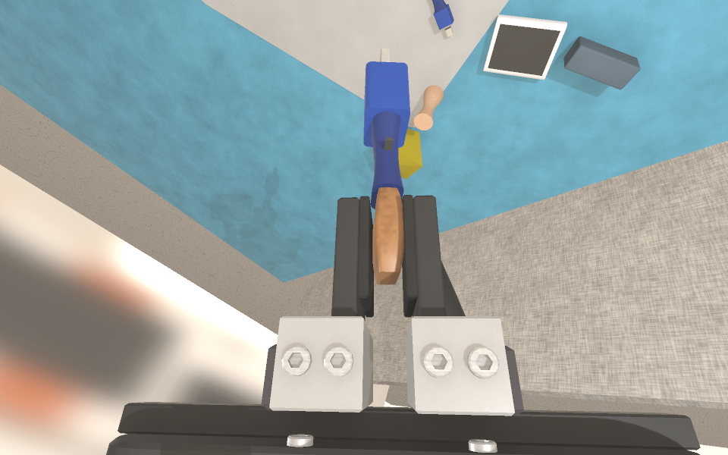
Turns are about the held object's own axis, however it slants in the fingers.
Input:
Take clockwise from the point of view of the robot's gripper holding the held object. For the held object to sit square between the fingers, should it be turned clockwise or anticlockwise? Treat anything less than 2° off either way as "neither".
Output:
Anticlockwise
